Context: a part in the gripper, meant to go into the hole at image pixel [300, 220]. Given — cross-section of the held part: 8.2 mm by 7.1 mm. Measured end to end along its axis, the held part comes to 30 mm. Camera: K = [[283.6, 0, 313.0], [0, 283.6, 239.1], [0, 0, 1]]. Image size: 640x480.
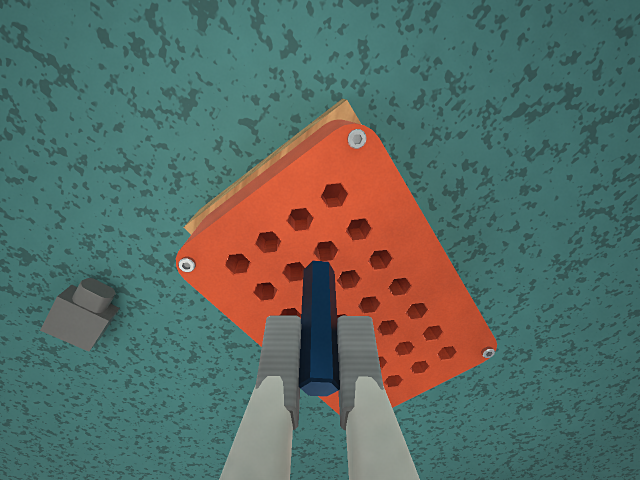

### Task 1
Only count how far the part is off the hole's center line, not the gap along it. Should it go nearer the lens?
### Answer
Yes
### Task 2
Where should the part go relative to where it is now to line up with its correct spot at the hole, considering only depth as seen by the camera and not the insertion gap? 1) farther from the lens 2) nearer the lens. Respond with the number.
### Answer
2
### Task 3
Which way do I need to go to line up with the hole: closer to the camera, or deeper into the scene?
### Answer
Closer to the camera.
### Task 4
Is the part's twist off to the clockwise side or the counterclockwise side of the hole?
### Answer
clockwise
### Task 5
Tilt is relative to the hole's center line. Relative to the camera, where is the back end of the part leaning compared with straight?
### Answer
Away from the camera
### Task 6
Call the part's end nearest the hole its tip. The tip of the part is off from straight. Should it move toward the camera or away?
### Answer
away
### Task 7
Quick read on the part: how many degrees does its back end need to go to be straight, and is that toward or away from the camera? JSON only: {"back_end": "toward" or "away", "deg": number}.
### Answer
{"back_end": "toward", "deg": 15}
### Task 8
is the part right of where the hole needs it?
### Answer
yes
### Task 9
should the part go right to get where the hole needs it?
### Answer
no
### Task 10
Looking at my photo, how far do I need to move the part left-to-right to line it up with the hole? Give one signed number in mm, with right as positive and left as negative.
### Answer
-3.7 mm
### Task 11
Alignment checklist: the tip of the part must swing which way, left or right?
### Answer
left
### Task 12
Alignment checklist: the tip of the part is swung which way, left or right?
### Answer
right
